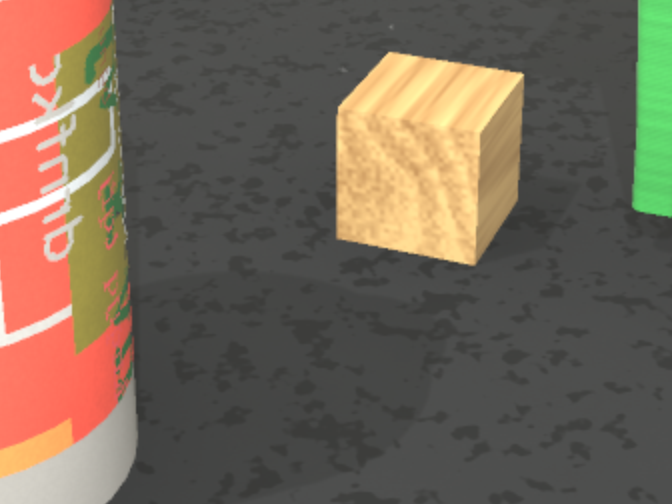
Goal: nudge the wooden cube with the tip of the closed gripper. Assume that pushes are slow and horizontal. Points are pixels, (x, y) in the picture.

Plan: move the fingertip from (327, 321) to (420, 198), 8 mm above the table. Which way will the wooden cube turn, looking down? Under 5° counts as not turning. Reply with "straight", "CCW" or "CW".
straight
